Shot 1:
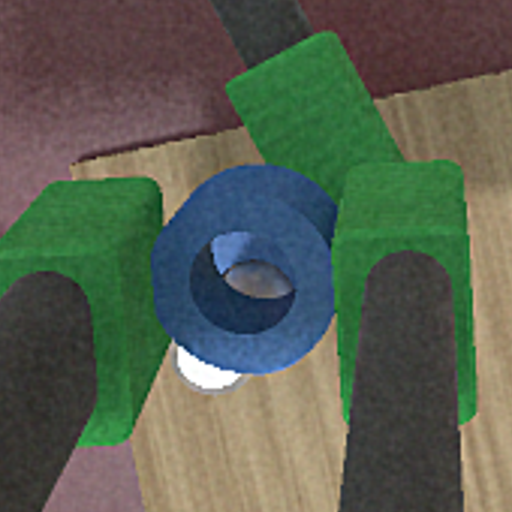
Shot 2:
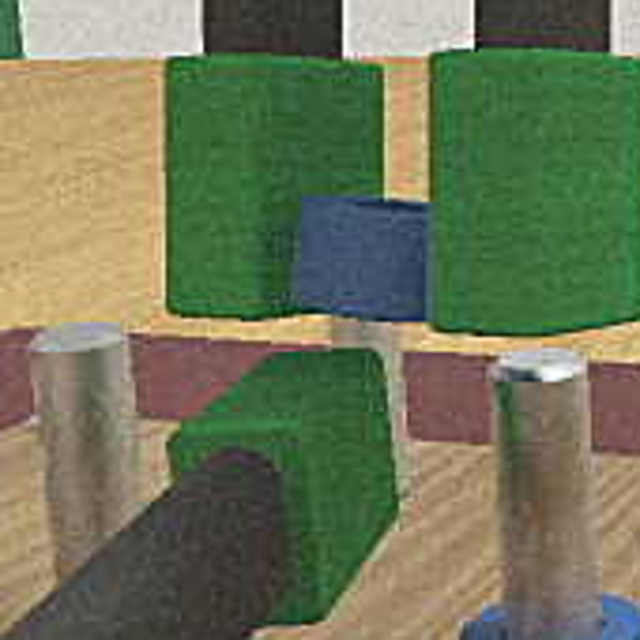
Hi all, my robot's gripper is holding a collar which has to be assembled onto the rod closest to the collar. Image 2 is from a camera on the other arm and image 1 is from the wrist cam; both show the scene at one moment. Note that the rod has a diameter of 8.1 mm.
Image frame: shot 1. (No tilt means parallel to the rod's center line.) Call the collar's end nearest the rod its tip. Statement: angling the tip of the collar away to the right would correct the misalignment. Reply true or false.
false
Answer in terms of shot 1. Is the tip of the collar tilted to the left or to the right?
The tip is tilted to the right.
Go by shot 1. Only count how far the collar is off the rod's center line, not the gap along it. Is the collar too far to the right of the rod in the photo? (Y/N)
Y
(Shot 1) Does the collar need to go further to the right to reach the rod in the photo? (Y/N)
N
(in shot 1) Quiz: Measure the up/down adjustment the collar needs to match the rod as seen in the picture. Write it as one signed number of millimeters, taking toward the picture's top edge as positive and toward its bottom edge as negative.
-10 mm
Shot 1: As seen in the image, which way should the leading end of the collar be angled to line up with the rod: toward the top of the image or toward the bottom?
bottom
